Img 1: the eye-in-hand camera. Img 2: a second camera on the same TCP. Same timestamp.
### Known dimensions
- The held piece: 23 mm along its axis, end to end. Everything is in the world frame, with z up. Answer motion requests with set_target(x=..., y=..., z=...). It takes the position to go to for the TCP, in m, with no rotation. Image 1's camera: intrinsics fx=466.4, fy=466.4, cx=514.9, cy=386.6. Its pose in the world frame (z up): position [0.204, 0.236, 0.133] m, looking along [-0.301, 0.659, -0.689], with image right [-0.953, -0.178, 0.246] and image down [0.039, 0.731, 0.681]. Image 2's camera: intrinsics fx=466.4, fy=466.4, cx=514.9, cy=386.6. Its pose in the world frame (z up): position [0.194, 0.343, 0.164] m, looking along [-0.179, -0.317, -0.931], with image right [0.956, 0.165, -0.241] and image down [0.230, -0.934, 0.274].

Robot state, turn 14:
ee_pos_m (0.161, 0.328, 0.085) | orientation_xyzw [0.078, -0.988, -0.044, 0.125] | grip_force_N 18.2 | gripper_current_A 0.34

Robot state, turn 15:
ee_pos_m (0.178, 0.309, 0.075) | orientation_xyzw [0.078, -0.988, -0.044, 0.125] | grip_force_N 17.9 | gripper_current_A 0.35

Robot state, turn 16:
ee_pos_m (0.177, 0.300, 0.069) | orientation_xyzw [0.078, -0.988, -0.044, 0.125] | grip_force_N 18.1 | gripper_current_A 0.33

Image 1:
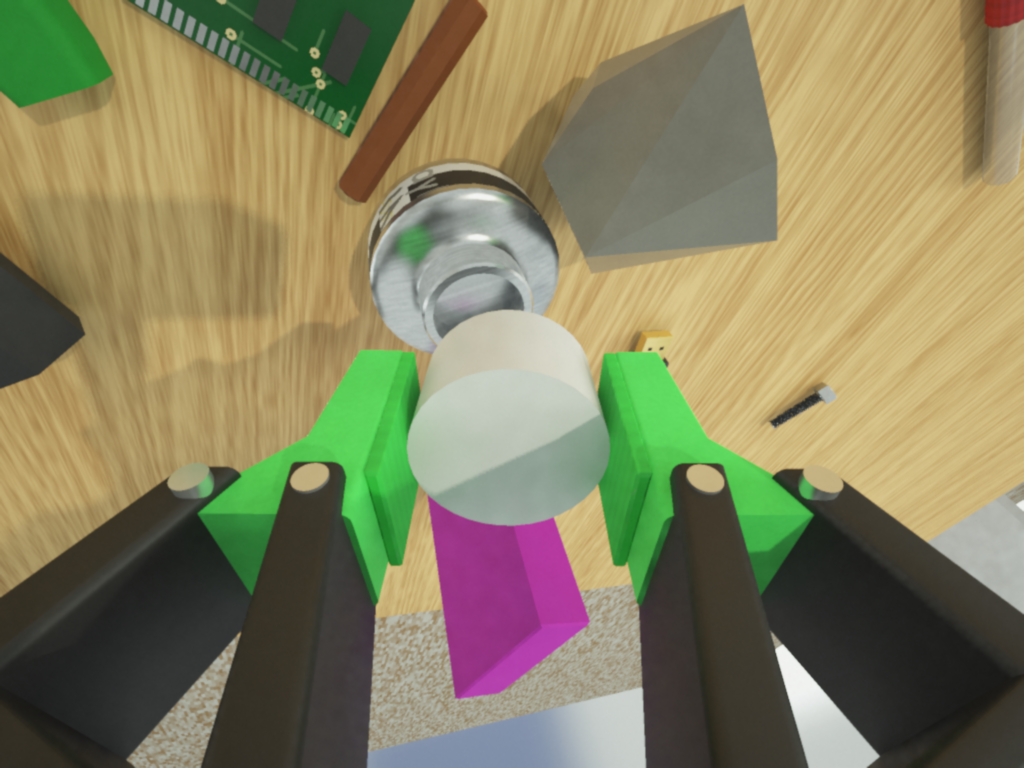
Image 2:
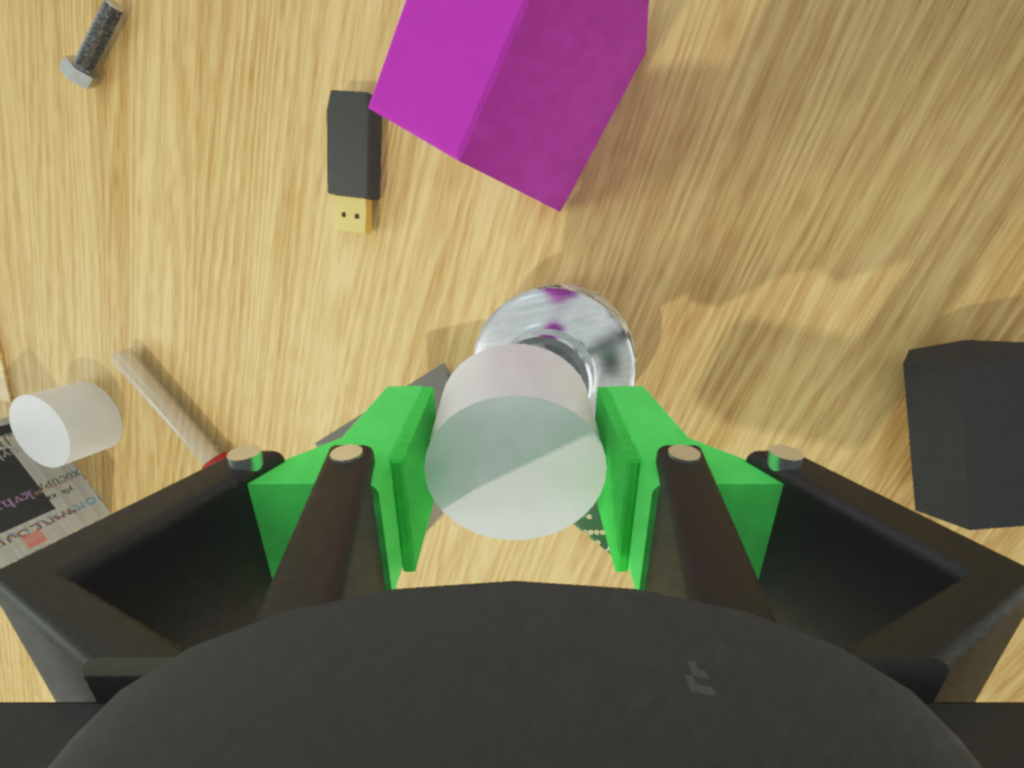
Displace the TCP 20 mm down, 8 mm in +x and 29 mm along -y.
set_target(x=0.185, y=0.271, z=0.049)
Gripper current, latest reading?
0.33 A
